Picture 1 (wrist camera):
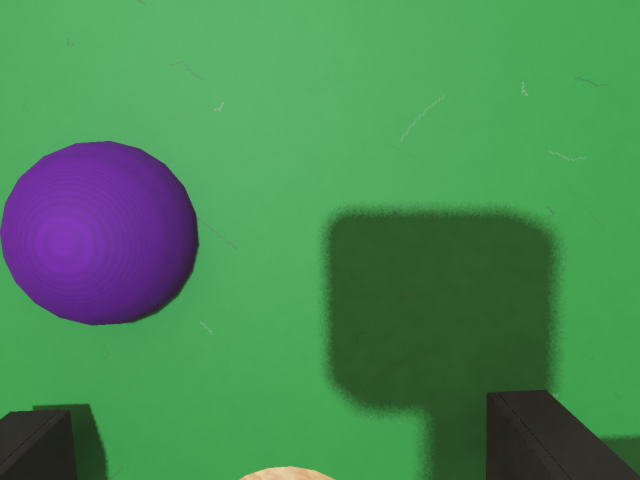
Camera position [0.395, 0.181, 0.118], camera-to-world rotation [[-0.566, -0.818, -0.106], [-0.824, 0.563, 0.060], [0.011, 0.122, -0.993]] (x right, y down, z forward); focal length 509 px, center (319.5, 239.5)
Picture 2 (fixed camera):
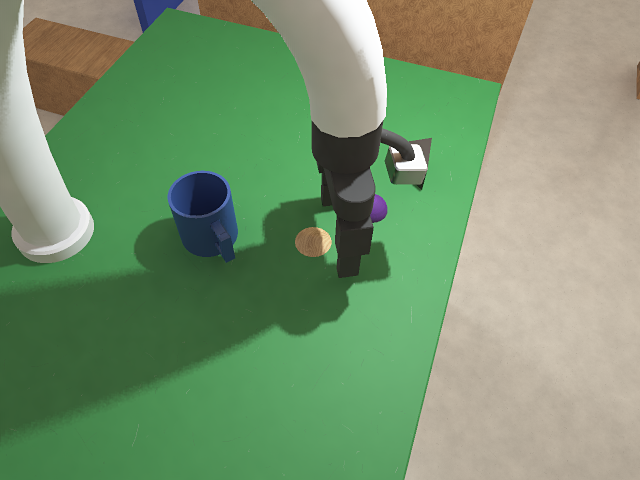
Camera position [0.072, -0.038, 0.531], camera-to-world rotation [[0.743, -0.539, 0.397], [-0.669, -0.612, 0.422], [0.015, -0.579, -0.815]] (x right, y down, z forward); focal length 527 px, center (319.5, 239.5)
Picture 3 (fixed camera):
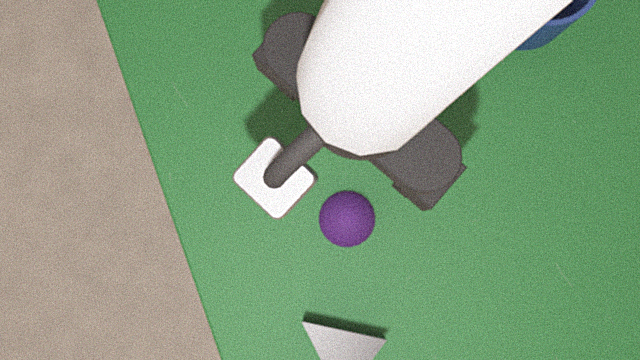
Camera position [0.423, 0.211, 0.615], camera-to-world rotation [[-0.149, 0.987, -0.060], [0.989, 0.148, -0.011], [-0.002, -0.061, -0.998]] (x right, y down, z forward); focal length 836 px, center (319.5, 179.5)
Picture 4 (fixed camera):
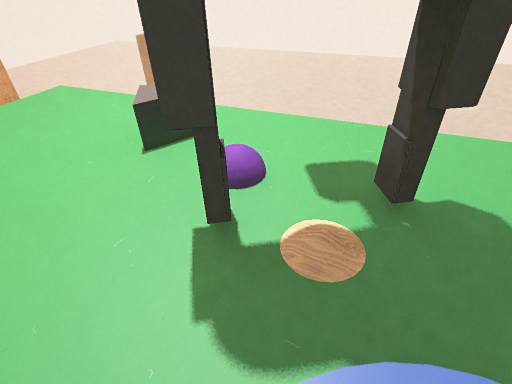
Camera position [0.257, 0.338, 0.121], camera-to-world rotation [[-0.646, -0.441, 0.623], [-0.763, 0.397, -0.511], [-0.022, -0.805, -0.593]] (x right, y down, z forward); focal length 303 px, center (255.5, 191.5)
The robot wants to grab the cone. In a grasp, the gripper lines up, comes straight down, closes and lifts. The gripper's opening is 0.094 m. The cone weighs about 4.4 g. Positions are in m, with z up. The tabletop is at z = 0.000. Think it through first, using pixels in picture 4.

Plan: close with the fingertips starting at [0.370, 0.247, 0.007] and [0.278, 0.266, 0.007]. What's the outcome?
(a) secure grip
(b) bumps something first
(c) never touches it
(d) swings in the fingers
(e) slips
Open fingertips: [254, 201] and [370, 330]
Their height above the table: 0.007 m
Way in: clear.
The fingers overlap it by 0.004 m from their tips.
They meet a corner or a slope.
That's too steep for friction to hold.
Answer: e
